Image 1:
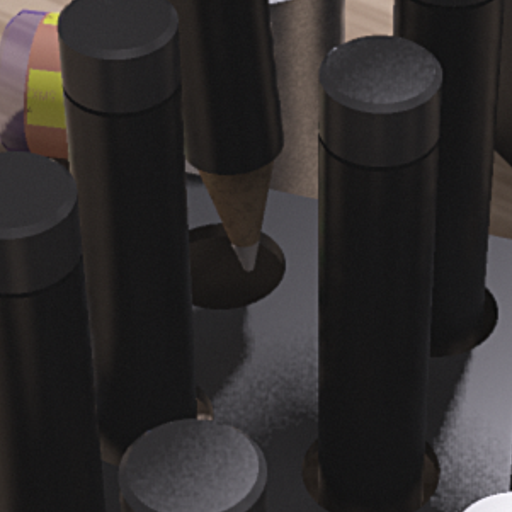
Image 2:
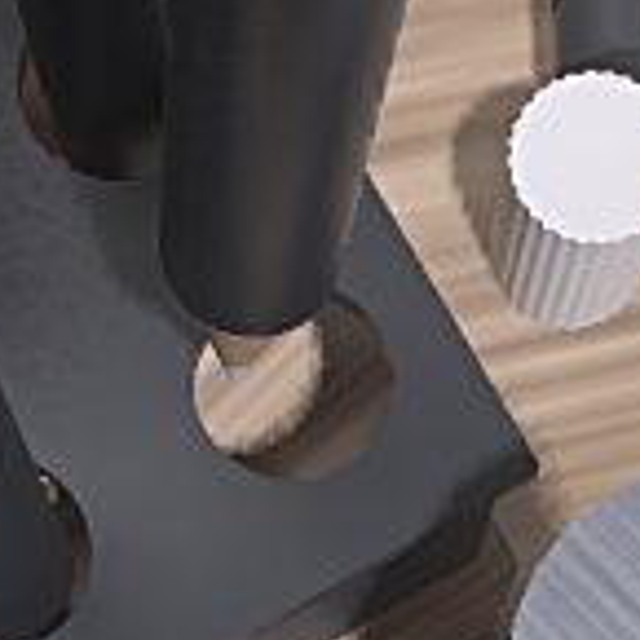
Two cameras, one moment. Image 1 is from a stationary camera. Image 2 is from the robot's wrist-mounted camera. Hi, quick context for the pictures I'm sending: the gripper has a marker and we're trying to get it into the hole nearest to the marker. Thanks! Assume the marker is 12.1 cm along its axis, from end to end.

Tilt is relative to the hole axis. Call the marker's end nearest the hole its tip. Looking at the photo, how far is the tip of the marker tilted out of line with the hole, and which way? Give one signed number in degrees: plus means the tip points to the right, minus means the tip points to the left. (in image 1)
4°

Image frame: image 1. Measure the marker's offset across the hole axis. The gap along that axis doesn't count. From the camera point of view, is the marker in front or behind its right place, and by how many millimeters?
In front, 5 mm

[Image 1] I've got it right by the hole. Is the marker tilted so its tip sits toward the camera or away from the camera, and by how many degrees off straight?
Tip toward the camera, 5°

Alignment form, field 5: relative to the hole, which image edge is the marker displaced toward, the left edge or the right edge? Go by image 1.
Right edge

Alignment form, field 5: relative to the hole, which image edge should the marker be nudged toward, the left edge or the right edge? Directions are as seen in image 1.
Left edge
